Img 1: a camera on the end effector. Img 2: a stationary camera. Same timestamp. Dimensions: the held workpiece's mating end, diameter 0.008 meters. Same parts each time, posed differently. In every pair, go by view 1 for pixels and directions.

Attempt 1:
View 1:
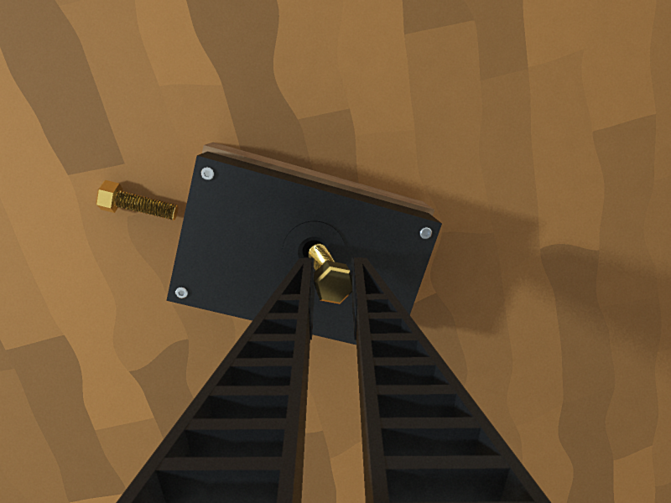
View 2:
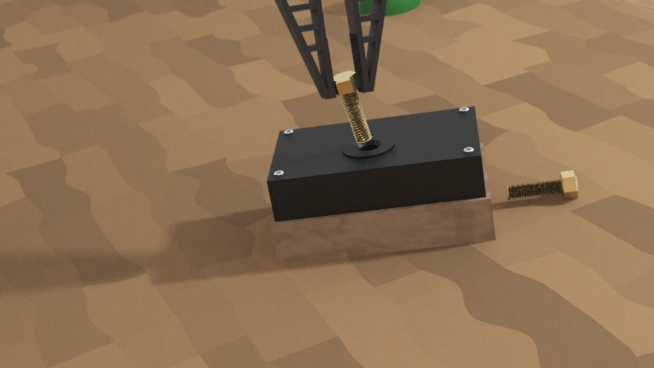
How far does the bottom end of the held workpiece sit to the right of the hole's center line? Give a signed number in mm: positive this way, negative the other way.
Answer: 1.7
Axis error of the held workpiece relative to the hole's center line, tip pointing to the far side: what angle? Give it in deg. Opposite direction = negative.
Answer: -4
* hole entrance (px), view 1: [313, 252]
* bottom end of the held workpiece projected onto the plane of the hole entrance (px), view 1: [317, 250]
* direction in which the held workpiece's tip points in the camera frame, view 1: [-0.20, -0.32, 0.92]
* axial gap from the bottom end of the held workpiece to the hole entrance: 3.5 mm

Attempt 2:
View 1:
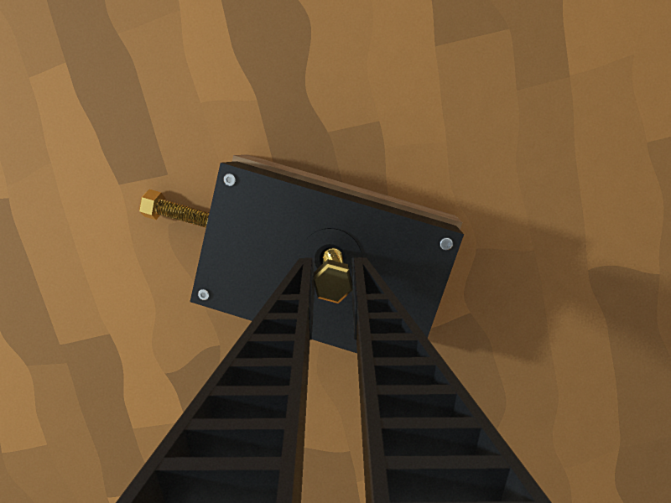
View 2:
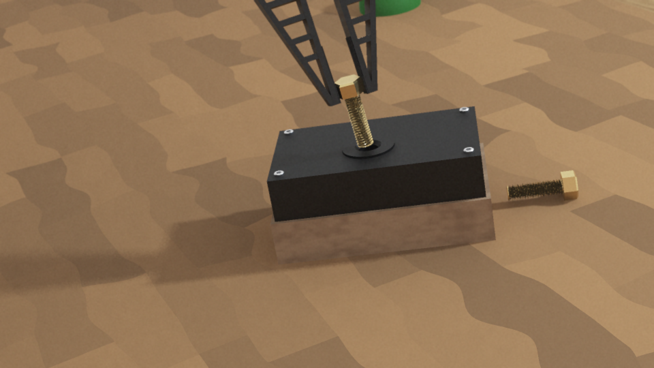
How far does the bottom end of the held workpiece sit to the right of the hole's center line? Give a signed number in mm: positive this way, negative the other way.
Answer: 1.3
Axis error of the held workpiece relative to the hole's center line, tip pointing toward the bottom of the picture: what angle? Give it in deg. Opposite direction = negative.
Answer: -2
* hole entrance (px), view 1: [330, 260]
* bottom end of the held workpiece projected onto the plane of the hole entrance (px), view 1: [333, 256]
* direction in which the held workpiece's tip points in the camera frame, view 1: [0.00, -0.25, 0.97]
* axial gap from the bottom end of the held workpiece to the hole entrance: 1.3 mm

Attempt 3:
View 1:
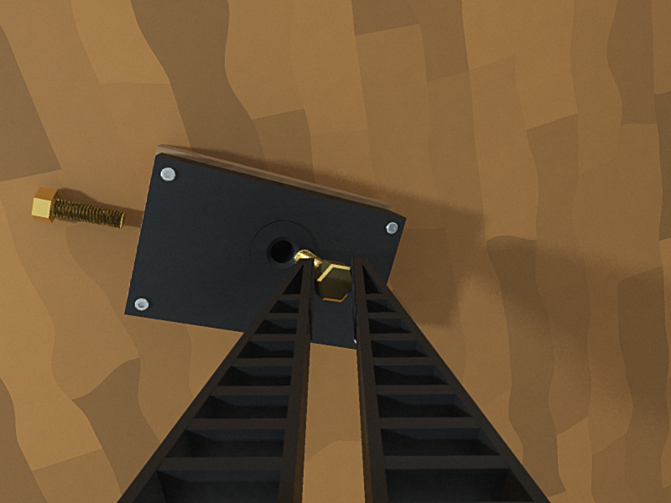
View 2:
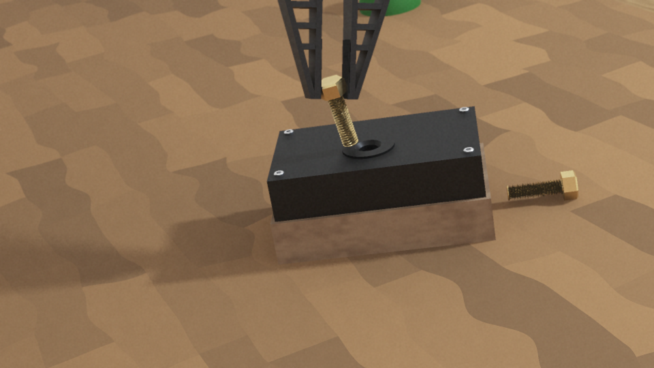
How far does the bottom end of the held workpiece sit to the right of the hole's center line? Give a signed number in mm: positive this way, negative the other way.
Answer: 7.8
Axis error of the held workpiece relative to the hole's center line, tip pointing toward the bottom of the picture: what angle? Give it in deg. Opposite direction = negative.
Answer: 0
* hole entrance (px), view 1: [283, 252]
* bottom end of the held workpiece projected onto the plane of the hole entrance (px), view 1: [302, 257]
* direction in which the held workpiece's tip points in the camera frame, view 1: [-0.39, -0.23, 0.89]
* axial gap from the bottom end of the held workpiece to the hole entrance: 2.1 mm

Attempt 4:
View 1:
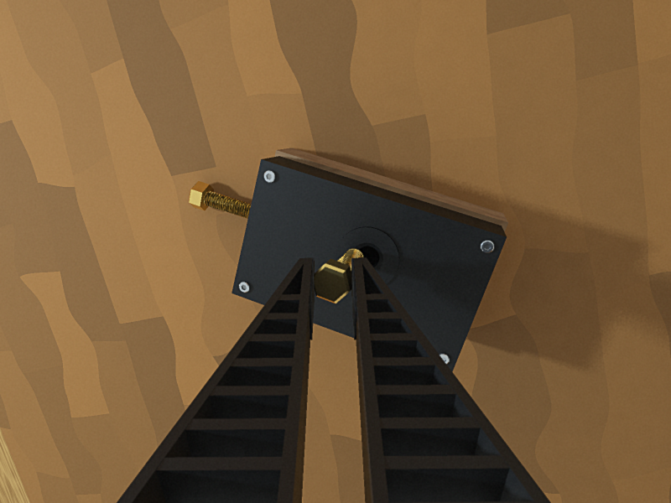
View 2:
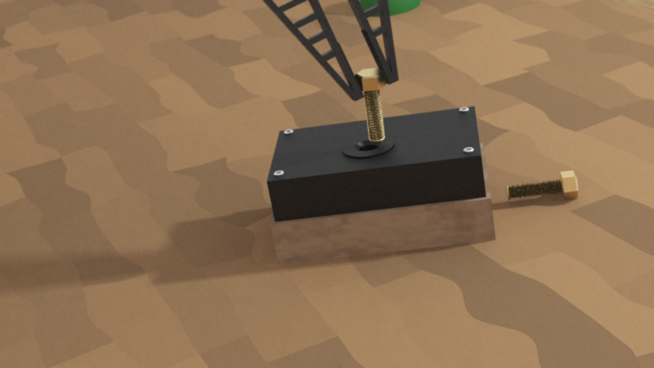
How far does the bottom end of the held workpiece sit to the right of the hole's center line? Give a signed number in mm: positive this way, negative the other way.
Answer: -4.7
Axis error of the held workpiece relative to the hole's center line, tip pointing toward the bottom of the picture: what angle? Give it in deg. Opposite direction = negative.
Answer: 0
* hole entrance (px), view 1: [367, 258]
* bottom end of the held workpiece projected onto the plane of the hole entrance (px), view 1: [355, 256]
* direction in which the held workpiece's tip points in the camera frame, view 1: [0.28, -0.25, 0.93]
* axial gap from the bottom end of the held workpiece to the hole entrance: 2.6 mm

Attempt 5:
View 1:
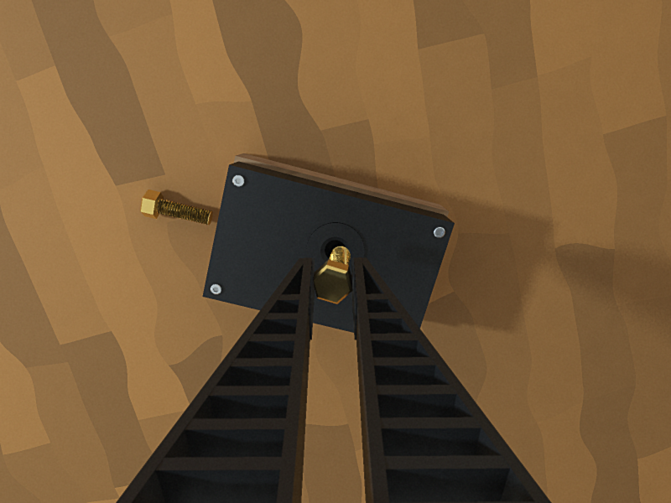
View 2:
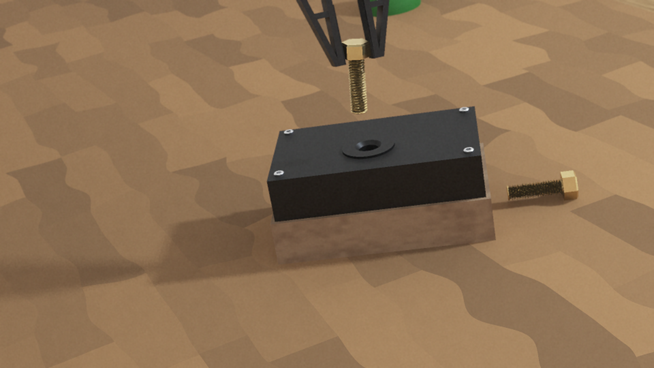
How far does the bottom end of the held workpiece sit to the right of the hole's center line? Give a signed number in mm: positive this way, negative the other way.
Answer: 2.2
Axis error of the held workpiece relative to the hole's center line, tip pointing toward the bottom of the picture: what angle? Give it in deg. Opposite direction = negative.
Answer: -2
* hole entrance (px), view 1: [335, 251]
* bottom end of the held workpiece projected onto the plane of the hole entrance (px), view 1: [340, 243]
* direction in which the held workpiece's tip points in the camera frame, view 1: [0.10, -0.29, 0.95]
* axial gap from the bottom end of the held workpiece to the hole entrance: 19.6 mm

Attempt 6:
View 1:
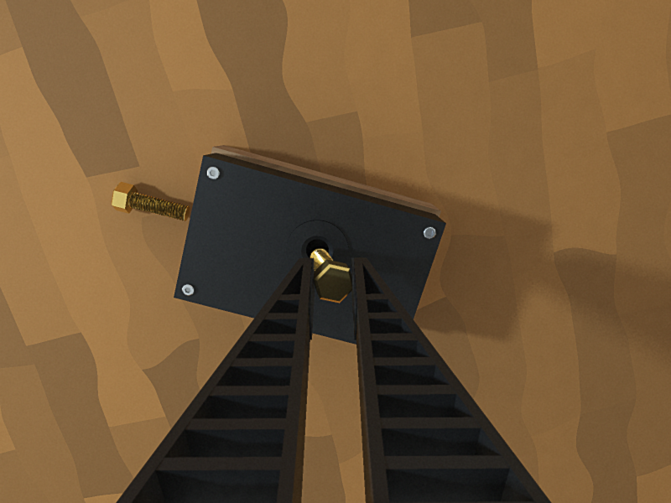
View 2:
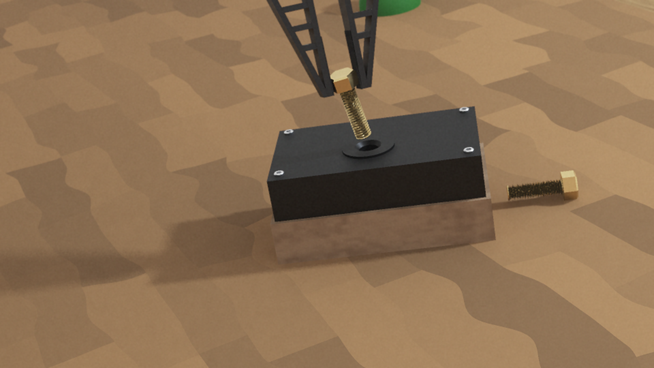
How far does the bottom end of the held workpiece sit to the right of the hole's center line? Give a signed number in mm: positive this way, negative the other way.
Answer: 1.1
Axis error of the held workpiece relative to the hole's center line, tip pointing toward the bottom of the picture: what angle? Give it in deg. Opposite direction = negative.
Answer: 0
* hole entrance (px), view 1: [317, 251]
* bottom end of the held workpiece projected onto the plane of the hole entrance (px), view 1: [319, 254]
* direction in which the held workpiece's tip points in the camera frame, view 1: [-0.18, -0.25, 0.95]
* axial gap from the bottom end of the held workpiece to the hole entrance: 4.9 mm
